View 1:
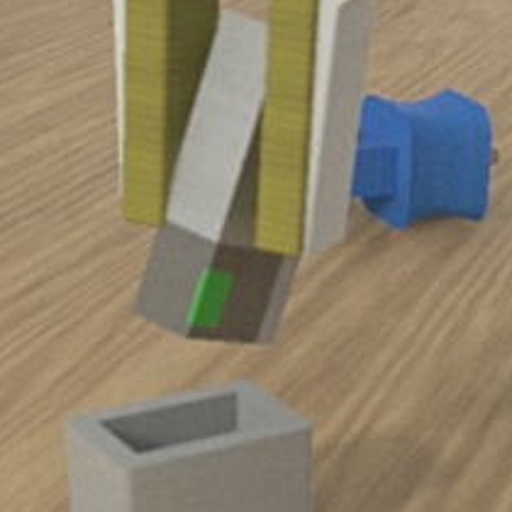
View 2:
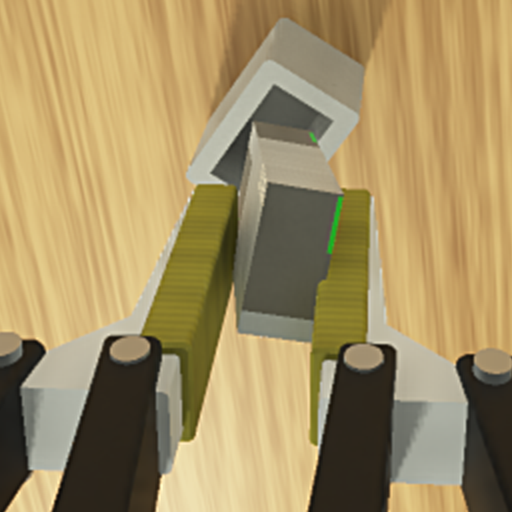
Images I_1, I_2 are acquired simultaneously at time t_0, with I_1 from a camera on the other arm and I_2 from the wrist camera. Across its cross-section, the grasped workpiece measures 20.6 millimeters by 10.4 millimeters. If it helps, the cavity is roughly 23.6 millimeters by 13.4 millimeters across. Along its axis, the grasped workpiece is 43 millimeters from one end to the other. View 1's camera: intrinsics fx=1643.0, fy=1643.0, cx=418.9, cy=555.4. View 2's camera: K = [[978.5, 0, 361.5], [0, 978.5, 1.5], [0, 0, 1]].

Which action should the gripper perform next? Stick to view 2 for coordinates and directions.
Tilt the grasped workpiece's tail end 7° to the left and 20° away from the viewer, pivoting on its tip. Turn it 21° clockwise, as seen from its tail end. Shift the grasped workpiece 1.8 mm to the left and 1.7 mm away from the viewer. Then push it straight in.
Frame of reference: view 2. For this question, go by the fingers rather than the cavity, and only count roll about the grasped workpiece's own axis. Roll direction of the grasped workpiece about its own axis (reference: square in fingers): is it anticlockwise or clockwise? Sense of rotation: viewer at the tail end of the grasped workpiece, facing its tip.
clockwise
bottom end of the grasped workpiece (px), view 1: (203, 329)
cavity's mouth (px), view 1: (189, 421)
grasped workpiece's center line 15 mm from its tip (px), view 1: (235, 229)
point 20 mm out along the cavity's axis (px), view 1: (185, 292)
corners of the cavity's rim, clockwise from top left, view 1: (96, 421), (237, 391), (281, 421), (136, 454)
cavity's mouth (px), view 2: (270, 147)
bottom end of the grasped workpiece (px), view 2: (271, 182)
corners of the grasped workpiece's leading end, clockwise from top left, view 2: (253, 120), (311, 130), (288, 244), (230, 235)
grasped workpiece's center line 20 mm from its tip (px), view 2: (278, 214)
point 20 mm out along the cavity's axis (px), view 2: (254, 205)
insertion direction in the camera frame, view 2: [0.06, -0.36, 0.93]
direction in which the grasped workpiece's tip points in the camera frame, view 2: [-0.15, -0.07, 0.99]
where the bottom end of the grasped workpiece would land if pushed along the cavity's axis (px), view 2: (281, 142)
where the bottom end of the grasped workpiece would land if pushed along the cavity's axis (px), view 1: (206, 421)
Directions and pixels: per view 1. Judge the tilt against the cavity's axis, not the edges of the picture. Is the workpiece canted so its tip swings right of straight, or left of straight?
Left
